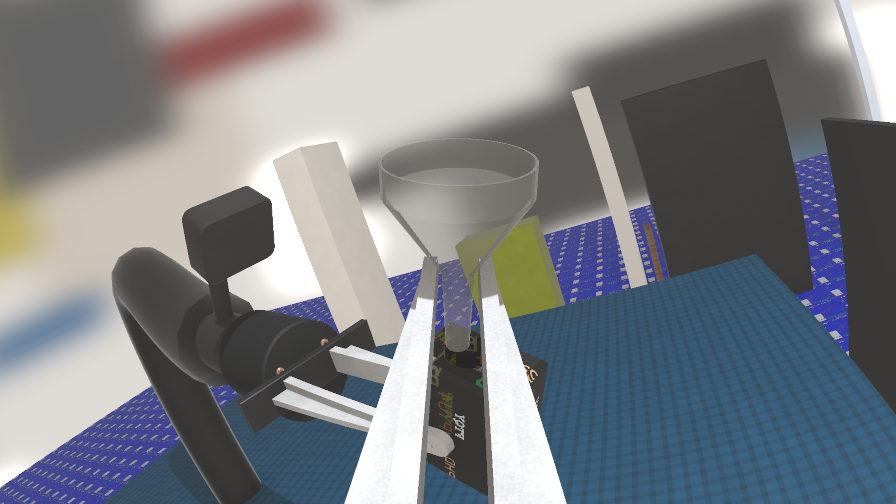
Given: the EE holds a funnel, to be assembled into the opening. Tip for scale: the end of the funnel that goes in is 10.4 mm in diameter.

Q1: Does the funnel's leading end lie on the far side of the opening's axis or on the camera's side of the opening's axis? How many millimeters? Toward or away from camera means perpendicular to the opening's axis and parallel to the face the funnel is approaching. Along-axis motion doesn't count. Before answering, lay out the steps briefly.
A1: Leading end at (457, 344), opening at (468, 351)
Gap along the axis ≈ 9.9 mm
Pushed straight in, it lands at (457, 365)
Its miss has a component of 14.2 px towards the camera
Scale that way ≈ 1.75 px/mm
Offset = 14.2 / 1.75 = 8.1 mm
So: Camera's side, 8.1 mm

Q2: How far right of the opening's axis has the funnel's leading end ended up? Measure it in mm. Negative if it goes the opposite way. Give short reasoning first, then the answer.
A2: Leading end at (457, 344), opening at (468, 351)
Gap along the axis ≈ 9.9 mm
Pushed straight in, it lands at (457, 365)
Its miss has a component of 11.3 px left
Scale that way ≈ 2.72 px/mm
Offset = 11.3 / 2.72 = 4.2 mm
So: -4.2

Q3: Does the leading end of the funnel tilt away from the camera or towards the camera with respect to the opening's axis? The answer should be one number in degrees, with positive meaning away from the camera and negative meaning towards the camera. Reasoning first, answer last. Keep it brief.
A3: Leading end at (457, 344)
50 mm back along its center line: (458, 212)
If it were straight, that would be at (458, 212)
The difference has a component of 0.0 px towards the camera
At about 1.33 px/mm, that's 0.0 / 1.33 = 0.0 mm
Its tail end leans asin(0.0 / 50) = 0° that way
So: 0

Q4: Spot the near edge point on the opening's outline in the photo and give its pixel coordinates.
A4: (468, 368)

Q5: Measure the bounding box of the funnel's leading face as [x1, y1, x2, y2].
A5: [445, 337, 469, 351]

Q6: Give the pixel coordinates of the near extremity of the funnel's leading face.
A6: (457, 351)

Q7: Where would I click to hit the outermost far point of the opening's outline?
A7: (469, 335)

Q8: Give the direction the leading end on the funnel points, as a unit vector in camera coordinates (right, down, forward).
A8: [0.01, 0.89, 0.45]

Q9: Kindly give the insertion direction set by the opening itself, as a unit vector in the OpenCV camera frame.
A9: [0.01, 0.89, 0.45]

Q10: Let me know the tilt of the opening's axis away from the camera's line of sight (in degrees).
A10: 50°
